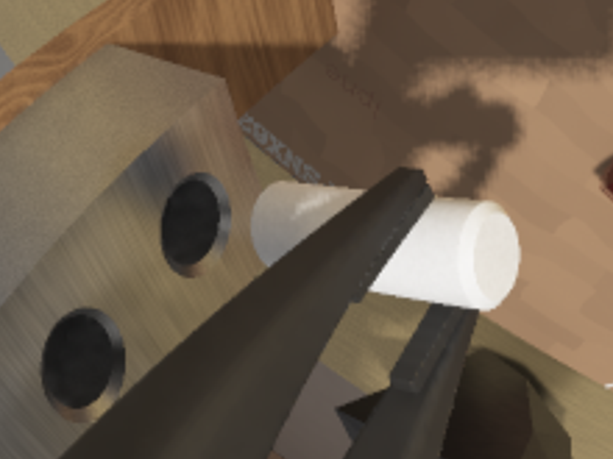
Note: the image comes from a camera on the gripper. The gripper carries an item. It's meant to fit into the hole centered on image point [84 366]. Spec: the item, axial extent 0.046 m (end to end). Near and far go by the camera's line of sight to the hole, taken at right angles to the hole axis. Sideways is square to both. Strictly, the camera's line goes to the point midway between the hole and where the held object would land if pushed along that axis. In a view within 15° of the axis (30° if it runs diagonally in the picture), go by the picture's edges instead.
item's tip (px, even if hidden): (277, 225)
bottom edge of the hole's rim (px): (73, 411)
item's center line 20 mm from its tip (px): (358, 238)
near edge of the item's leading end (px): (254, 210)
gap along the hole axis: 16 mm
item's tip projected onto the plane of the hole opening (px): (219, 202)

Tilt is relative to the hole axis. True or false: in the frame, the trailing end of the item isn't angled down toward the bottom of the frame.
True

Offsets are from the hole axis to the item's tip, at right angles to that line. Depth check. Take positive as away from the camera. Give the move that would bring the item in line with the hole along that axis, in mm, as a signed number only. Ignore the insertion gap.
-17

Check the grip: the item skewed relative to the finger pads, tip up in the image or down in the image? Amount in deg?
0°

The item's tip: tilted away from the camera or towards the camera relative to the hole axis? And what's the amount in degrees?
11° away
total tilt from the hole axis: 12°
